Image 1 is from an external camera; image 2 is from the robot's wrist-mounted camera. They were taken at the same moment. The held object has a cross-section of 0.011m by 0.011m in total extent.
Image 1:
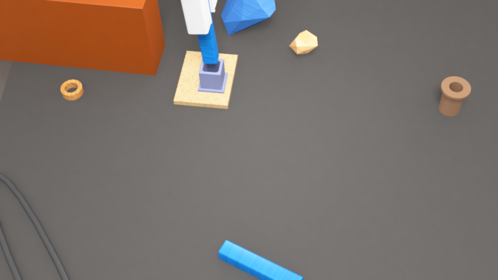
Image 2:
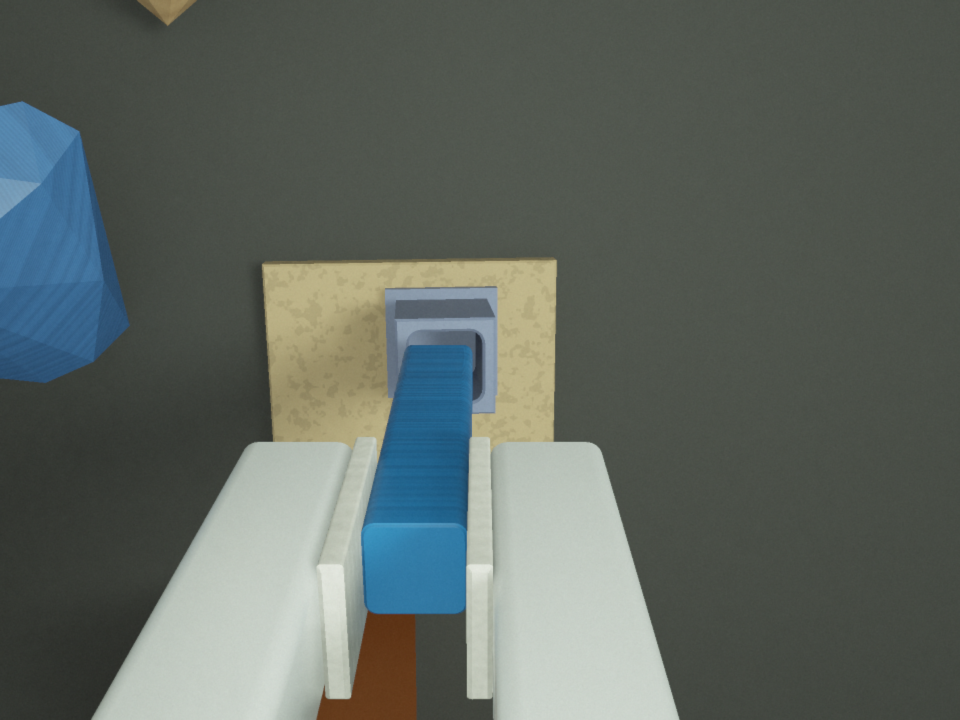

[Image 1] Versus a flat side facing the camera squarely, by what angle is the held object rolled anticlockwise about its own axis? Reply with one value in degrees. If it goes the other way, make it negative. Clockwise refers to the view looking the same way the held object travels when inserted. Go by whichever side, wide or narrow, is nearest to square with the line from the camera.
-18
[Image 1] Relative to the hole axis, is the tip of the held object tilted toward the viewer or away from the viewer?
toward
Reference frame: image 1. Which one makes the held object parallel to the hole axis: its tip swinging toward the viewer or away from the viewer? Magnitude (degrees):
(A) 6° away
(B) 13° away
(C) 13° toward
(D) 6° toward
A
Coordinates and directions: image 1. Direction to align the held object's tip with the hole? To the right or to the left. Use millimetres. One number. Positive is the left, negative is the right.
0
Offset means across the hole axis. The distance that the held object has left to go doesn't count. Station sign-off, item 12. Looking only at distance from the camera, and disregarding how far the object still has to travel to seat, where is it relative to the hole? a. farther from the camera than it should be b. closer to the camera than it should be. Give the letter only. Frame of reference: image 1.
a
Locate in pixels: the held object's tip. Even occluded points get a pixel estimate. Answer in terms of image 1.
(211, 59)
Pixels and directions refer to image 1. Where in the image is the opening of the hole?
(211, 65)
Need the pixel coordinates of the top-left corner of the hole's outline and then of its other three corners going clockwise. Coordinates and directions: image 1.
(204, 59), (220, 60), (217, 72), (202, 70)
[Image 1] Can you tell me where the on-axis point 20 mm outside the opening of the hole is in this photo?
(209, 47)
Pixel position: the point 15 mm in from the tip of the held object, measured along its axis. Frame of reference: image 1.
(208, 44)
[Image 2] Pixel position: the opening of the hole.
(446, 367)
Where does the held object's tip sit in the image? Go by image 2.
(438, 376)
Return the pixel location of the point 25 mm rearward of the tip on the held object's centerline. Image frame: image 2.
(430, 440)
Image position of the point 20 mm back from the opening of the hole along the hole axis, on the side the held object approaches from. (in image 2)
(451, 402)
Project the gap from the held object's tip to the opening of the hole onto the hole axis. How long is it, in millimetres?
6 mm
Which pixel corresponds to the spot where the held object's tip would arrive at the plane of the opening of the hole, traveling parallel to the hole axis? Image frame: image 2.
(437, 367)
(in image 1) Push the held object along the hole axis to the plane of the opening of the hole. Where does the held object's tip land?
(211, 64)
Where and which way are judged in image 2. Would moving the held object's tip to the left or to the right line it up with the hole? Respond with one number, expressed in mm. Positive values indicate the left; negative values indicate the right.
-1
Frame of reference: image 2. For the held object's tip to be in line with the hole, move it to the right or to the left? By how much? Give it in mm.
1 mm right
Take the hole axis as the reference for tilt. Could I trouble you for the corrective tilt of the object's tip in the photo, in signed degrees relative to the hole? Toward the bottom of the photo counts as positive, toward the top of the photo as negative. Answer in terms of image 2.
+5°
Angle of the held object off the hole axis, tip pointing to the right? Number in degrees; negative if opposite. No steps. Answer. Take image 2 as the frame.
4
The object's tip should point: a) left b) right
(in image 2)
a
